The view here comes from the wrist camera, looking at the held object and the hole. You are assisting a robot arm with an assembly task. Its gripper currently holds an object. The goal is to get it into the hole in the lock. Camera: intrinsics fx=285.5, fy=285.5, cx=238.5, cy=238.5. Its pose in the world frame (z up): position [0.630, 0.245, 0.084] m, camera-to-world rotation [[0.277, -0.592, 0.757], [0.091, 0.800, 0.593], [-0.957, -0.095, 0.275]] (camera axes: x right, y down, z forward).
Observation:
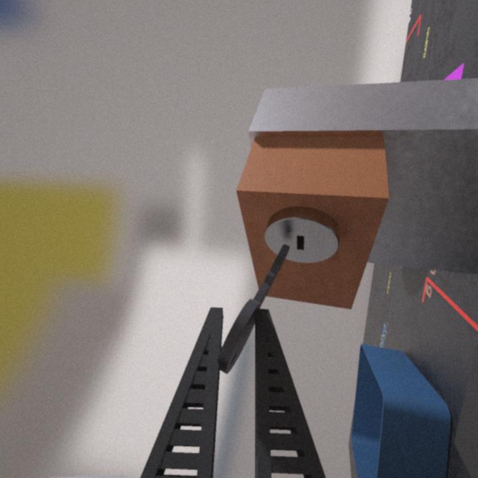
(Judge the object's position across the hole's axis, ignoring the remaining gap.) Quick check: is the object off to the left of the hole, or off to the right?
It's off to the left.
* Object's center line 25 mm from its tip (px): [259, 298]
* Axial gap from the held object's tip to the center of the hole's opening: 0.002 m
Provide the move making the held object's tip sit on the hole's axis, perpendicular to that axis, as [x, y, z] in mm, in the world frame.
[-0.1, -0.2, -5.1]
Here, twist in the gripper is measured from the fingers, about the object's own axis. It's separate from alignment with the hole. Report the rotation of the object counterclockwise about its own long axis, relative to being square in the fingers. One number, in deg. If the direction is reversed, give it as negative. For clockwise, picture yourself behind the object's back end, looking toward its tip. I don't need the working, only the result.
1
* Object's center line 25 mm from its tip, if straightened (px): [276, 303]
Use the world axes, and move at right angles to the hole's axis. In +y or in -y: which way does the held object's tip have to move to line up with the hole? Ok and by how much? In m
0.000 m
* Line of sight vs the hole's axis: 53 degrees
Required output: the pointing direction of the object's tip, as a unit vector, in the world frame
[0.93, -0.25, -0.25]
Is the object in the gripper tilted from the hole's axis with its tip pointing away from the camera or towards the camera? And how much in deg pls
1 degree towards
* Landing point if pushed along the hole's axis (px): [287, 242]
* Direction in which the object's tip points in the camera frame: [0.48, -0.73, 0.49]
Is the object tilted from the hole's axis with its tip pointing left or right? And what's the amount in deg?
15 degrees right
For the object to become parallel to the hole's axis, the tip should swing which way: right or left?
Left
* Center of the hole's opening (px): [300, 242]
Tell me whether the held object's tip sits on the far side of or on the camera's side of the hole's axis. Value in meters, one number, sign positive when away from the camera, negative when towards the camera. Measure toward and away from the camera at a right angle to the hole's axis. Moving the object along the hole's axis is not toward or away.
0.001
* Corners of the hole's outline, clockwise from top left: [296, 235], [304, 235], [304, 250], [296, 249]
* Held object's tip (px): [286, 246]
